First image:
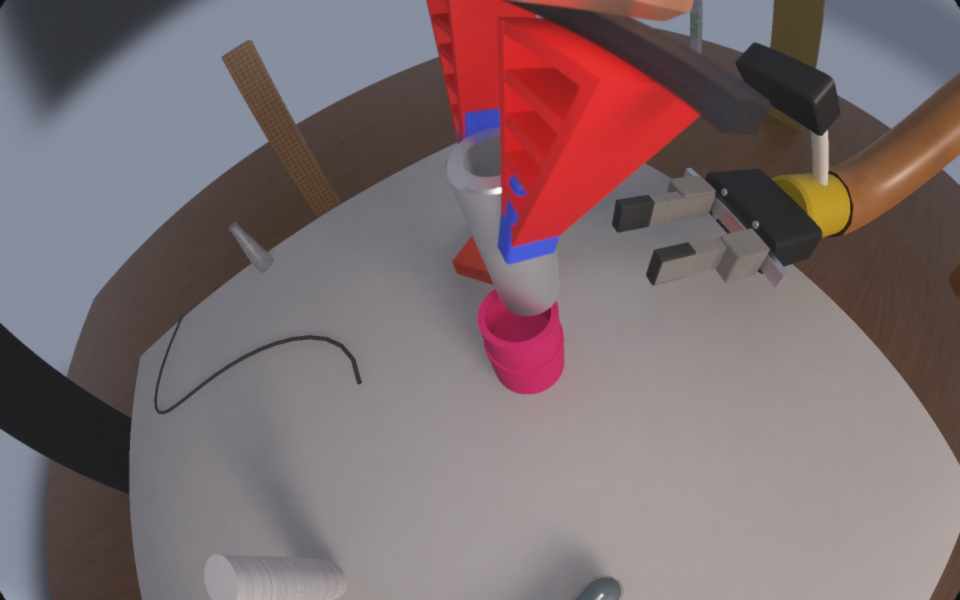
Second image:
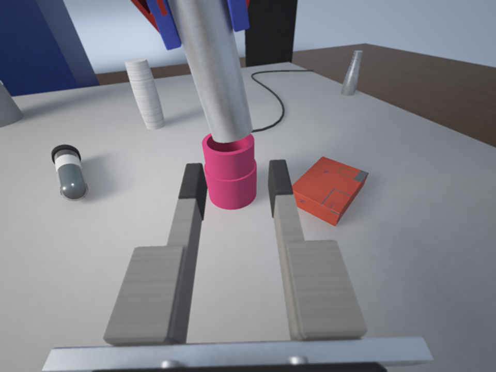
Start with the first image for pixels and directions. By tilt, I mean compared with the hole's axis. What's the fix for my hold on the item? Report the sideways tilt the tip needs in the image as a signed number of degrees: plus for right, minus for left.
-2°
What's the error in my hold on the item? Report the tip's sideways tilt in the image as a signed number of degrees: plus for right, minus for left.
2°
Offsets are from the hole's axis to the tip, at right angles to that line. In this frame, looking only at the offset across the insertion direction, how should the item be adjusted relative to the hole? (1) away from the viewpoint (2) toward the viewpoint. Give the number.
2
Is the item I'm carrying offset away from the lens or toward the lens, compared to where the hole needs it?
It's offset away from the lens.
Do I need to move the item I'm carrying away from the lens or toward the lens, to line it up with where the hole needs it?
I need to move it toward the lens.
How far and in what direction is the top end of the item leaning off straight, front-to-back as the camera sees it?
10° toward the camera
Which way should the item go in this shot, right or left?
It should go left.
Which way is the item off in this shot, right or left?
It's off to the right.
